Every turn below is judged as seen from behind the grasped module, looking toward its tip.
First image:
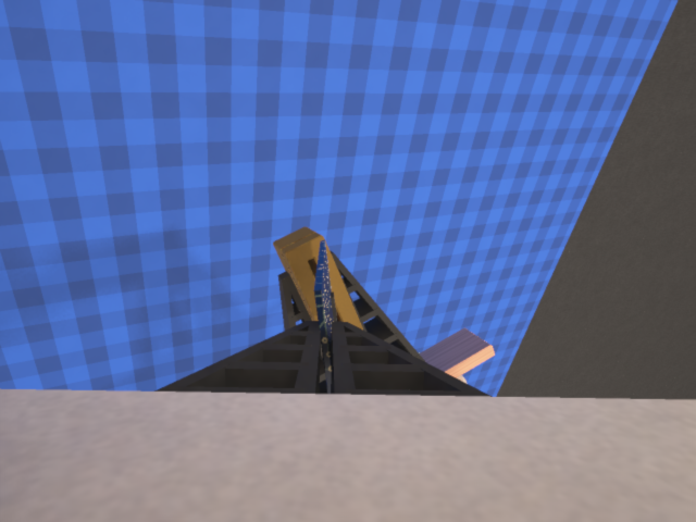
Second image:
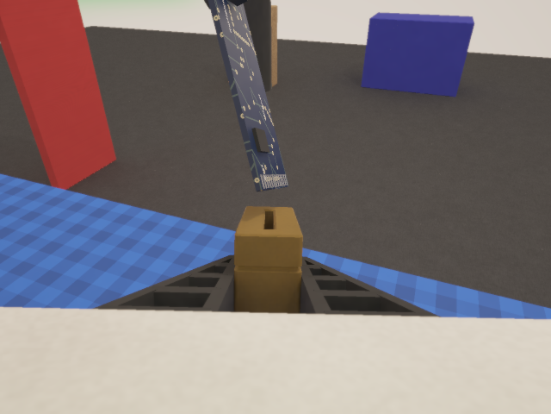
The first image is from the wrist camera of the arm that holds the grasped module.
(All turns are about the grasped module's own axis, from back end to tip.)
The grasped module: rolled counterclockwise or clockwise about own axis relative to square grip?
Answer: counterclockwise

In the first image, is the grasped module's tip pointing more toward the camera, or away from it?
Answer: away
